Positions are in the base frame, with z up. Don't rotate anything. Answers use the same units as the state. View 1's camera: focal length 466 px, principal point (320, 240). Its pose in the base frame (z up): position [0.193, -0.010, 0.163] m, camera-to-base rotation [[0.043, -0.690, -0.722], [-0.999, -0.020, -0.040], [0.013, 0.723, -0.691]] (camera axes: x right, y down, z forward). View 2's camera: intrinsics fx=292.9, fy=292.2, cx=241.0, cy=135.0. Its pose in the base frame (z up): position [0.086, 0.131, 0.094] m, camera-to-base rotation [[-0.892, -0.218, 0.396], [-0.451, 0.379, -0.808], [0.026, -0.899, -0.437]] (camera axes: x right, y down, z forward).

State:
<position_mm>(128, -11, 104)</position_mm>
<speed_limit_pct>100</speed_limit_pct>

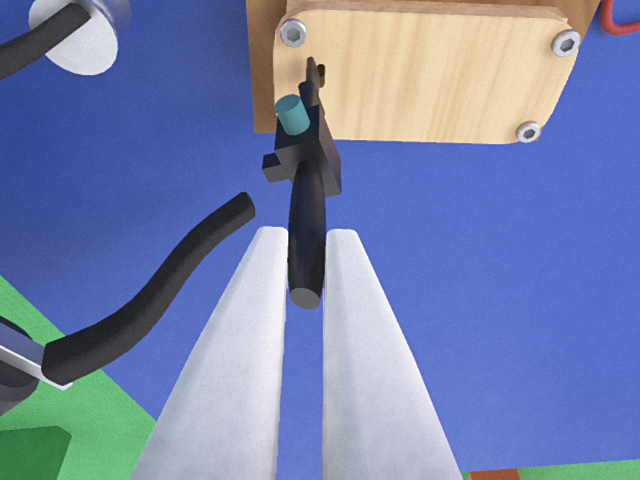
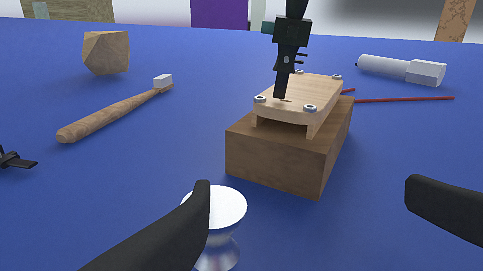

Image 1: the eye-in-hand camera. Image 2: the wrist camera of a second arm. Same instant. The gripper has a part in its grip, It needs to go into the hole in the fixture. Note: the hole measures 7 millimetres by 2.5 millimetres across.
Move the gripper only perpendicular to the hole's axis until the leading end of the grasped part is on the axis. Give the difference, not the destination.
(-3, -2, 0)

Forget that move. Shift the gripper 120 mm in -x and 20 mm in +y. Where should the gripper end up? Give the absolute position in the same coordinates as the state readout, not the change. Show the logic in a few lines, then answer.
Now at (128, -11, 104)
Move by (-120, 20, 0)
x: 128 - 120 = 8
y: -11 + 20 = 9
z: 104 + 0 = 104
Answer: (8, 9, 104)
